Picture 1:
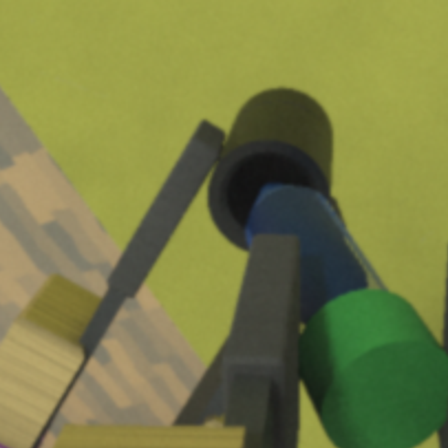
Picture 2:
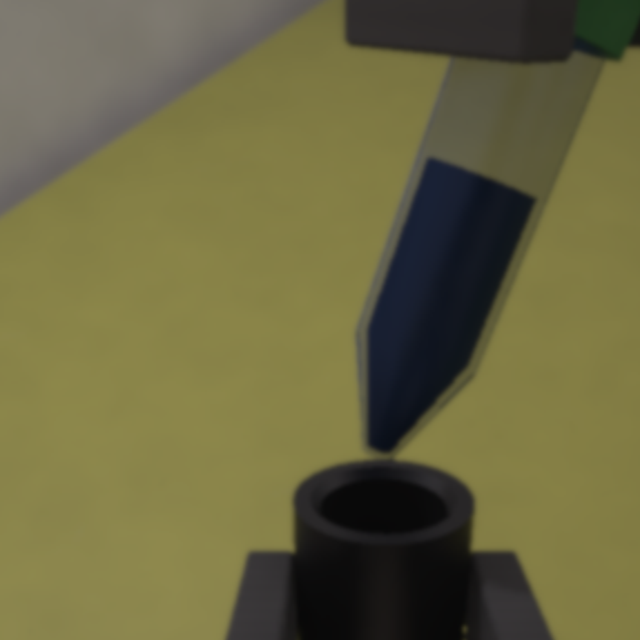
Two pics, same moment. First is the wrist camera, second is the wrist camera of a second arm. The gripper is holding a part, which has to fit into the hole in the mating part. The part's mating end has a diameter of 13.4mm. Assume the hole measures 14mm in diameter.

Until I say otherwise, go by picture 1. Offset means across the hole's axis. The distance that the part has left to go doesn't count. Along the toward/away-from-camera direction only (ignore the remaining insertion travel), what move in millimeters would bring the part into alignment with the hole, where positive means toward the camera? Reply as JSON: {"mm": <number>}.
{"mm": -2.6}

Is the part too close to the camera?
Yes.

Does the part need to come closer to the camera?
No.

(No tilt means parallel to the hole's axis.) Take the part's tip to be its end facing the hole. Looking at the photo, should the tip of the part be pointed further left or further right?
It should be pointed further right.

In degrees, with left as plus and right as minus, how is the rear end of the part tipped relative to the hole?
-19.2°

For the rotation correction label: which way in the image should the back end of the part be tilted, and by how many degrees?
Left, 19.2°

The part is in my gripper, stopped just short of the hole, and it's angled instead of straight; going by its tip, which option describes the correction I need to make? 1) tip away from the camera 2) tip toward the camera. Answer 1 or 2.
1

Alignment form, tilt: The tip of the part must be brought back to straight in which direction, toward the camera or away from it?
The tip must be brought back 2.5° away from the camera.

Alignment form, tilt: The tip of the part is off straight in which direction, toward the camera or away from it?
The tip is off straight by 2.5° toward the camera.
